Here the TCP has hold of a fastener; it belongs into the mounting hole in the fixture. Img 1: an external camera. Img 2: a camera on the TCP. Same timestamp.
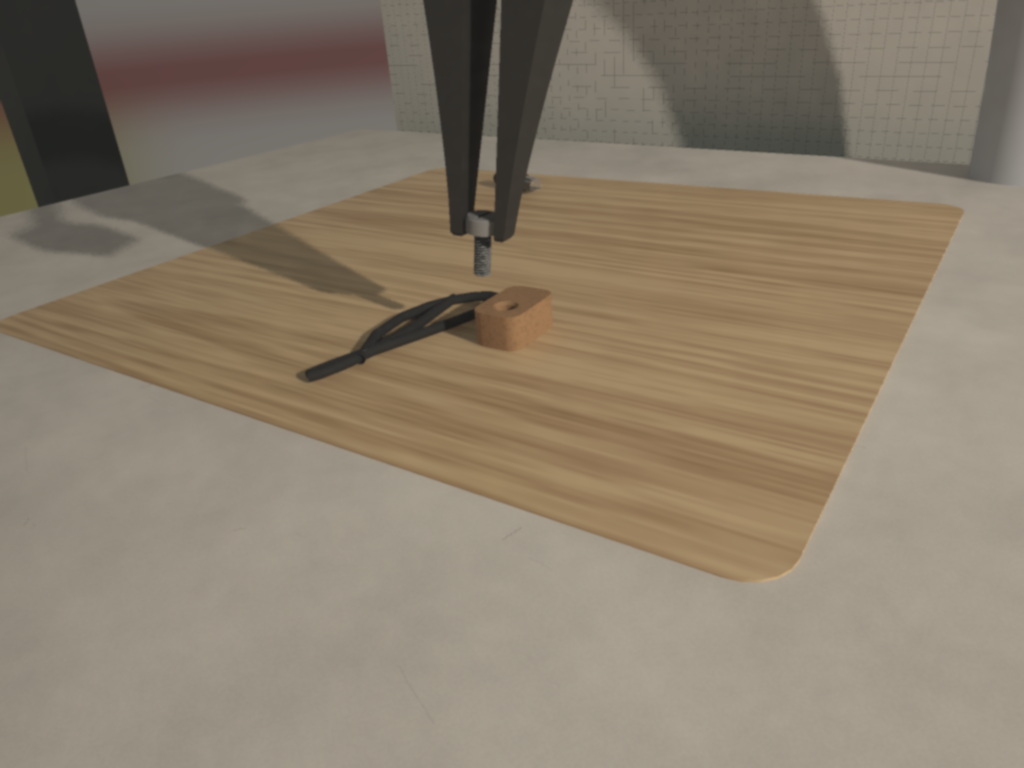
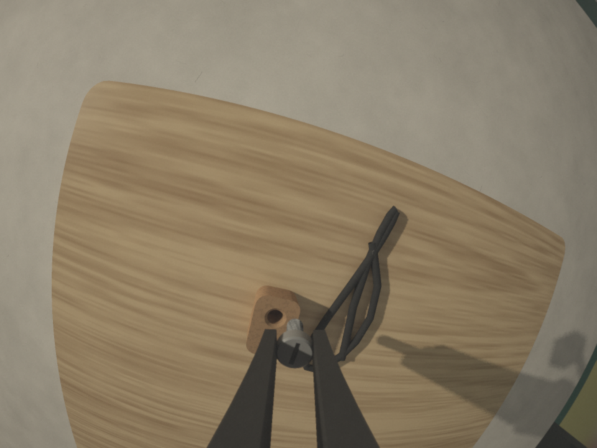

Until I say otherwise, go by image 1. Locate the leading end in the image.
(482, 273)
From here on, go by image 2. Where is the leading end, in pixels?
(295, 325)
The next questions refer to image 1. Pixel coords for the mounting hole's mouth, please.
(505, 305)
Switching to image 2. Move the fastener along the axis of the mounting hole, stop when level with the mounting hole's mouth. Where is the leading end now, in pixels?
(291, 312)
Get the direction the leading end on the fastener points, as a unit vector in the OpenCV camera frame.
[-0.01, -0.07, 1.00]
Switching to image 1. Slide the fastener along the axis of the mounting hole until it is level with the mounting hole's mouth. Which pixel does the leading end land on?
(485, 307)
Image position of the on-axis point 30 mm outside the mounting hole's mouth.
(500, 242)
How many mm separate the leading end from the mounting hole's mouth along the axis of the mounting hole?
16 mm
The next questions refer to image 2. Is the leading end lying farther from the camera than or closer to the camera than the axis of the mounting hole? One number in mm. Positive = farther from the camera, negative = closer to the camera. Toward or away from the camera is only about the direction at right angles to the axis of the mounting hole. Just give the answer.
-2
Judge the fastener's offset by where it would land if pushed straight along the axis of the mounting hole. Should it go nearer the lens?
No
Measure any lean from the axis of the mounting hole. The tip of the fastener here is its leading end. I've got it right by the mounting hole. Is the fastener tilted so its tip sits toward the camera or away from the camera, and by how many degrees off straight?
Tip away from the camera, 3°
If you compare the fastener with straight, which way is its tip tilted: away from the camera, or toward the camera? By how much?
Away from the camera, 3 degrees
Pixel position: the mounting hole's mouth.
(275, 318)
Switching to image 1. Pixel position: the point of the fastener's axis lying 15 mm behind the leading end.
(482, 241)
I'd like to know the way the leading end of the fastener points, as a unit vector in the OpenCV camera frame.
[-0.03, 0.85, 0.52]
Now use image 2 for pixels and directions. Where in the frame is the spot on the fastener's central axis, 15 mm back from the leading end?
(294, 339)
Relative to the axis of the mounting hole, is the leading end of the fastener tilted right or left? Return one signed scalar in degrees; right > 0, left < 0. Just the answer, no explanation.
6
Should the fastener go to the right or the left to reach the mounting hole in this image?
The left
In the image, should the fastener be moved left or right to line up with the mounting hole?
Left
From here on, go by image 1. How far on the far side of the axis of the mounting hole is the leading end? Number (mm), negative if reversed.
0
